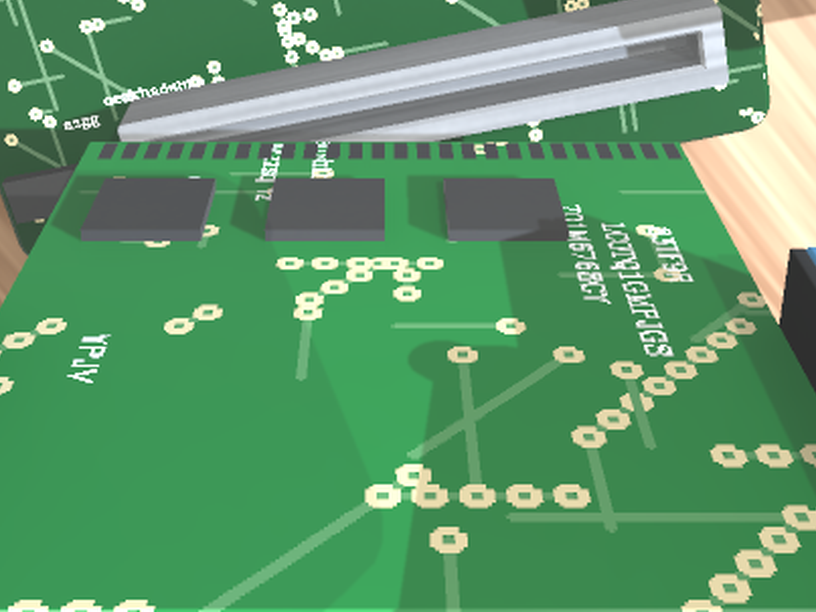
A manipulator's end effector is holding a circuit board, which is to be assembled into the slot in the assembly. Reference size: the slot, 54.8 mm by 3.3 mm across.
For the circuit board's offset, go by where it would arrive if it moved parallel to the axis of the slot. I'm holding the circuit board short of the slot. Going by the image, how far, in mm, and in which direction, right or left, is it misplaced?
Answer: 3.5 mm, left
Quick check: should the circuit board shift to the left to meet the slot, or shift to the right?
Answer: It should shift to the right.
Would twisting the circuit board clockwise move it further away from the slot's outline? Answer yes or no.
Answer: Yes
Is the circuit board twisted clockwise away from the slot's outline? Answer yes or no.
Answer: Yes
